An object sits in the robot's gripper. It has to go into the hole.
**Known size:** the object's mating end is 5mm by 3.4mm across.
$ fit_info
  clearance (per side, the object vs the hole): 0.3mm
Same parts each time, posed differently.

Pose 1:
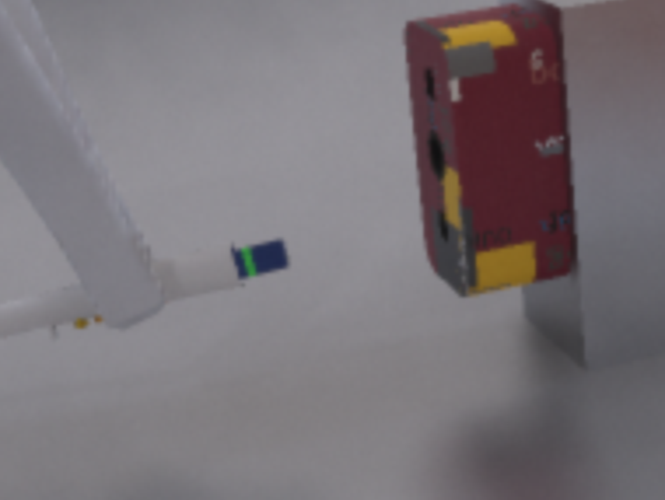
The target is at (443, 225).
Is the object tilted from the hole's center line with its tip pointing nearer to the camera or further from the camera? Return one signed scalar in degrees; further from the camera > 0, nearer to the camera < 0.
-17.9
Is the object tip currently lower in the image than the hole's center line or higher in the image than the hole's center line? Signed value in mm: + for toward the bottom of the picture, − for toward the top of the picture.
-0.9
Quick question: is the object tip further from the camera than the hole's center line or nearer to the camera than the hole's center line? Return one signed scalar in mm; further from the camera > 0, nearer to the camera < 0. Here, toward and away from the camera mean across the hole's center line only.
3.5
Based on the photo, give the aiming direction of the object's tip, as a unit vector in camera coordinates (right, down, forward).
[0.97, -0.24, -0.03]

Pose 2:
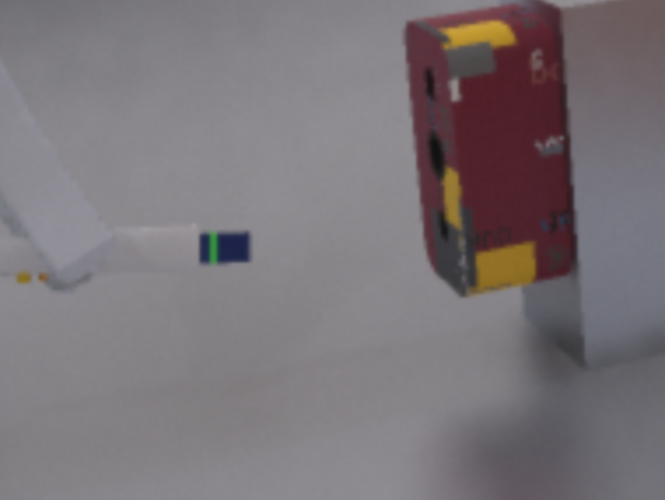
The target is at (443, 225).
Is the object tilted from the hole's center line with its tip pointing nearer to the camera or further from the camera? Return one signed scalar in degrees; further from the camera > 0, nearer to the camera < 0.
2.0
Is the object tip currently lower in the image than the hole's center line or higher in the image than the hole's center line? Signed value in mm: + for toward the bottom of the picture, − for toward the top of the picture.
-3.0
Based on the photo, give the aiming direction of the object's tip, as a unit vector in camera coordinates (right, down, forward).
[0.95, -0.04, 0.31]

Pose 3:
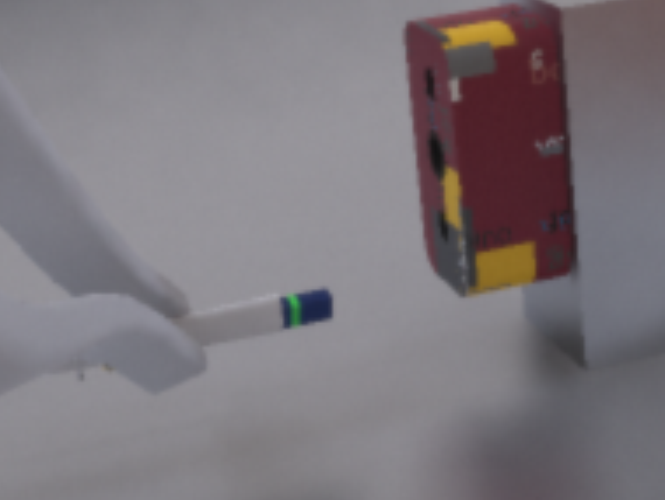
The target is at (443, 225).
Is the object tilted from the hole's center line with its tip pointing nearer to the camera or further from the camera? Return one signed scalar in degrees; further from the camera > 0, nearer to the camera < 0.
0.0
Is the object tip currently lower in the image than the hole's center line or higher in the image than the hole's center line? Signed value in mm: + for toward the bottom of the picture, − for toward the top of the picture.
8.6
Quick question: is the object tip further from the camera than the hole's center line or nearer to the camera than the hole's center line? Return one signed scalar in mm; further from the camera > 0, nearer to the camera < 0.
-4.6
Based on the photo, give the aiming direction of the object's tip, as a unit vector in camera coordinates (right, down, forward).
[0.94, -0.19, 0.28]

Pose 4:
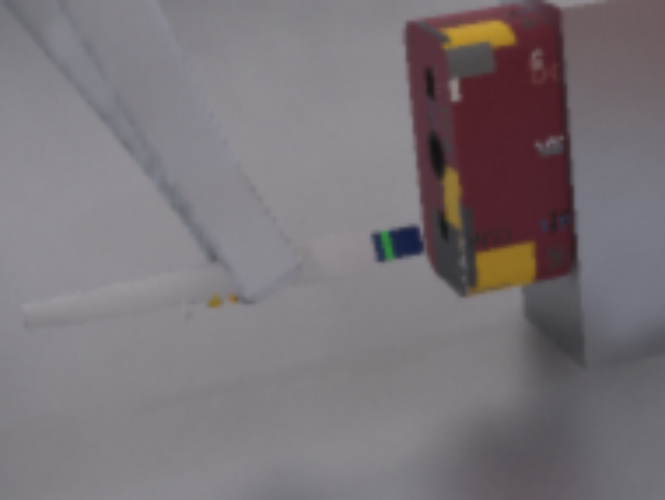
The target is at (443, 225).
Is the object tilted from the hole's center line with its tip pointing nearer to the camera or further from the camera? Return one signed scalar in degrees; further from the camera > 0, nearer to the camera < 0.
0.1
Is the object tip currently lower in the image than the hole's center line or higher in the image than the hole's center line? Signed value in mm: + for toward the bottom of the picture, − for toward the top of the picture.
1.6
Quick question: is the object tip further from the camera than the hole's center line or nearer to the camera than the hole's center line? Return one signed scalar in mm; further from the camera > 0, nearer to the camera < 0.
2.4
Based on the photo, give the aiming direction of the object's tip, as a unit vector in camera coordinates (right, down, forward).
[0.94, -0.19, 0.28]

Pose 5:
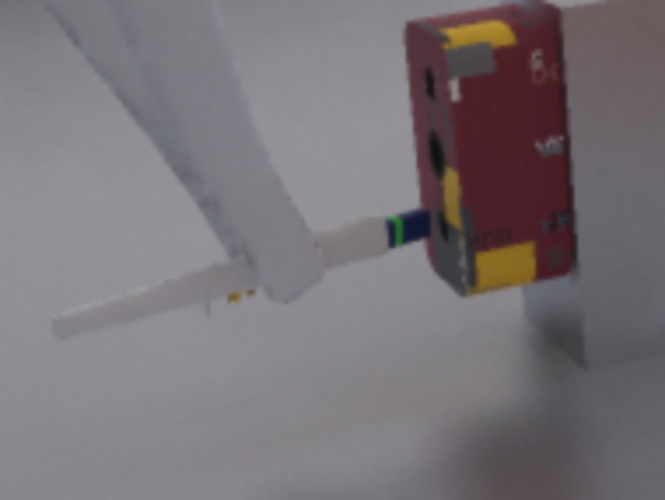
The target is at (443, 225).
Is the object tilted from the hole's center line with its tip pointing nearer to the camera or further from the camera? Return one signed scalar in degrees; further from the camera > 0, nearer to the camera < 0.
9.8
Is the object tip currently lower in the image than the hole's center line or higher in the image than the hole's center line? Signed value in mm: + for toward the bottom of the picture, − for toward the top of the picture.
-1.3
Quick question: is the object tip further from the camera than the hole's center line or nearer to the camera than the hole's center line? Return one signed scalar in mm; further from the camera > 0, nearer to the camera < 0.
4.0
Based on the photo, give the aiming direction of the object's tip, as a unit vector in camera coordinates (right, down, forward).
[0.86, -0.26, 0.44]

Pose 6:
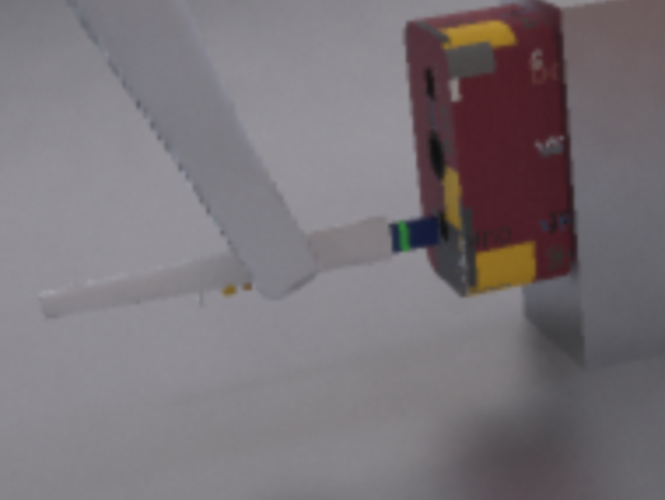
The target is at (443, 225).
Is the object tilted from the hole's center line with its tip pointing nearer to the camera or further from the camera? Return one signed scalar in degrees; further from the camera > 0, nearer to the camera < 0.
0.1
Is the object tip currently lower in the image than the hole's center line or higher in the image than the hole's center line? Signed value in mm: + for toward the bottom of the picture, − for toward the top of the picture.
0.2
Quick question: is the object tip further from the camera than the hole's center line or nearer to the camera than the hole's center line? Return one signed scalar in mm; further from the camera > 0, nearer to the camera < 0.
-0.1
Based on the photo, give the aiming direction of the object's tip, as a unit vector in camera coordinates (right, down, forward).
[0.94, -0.19, 0.28]
